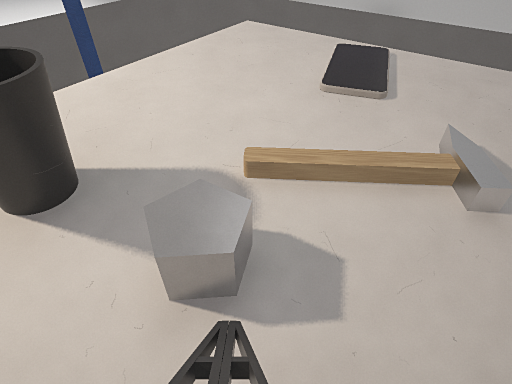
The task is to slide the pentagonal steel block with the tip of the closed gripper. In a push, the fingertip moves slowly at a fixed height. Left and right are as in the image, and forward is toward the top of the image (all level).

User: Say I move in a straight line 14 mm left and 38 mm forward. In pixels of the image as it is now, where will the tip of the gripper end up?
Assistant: (204, 247)

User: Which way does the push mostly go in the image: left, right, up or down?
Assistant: up

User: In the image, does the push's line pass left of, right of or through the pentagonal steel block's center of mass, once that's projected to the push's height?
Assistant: Through it

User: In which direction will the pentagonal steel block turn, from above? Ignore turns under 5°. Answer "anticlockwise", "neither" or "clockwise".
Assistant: neither
